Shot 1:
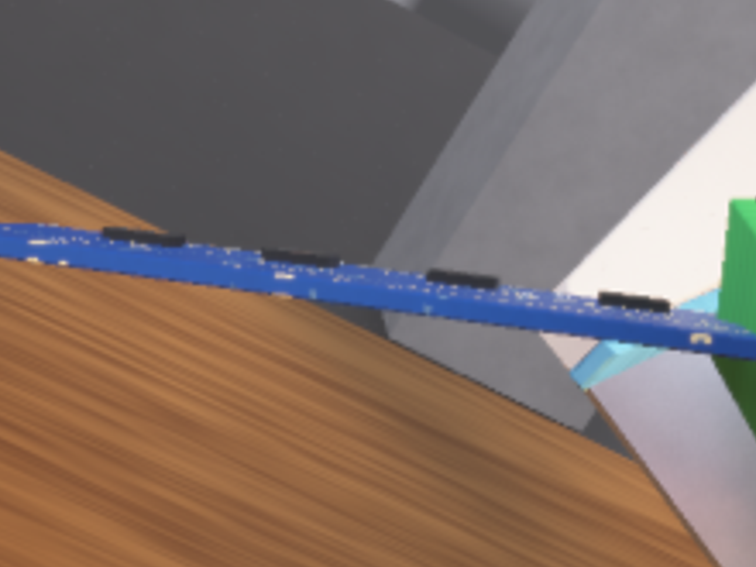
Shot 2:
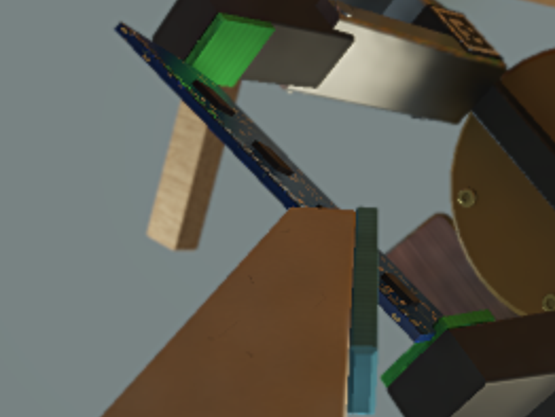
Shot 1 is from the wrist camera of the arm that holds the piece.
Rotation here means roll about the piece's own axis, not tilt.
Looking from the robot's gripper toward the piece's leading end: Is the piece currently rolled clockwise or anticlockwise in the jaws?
clockwise
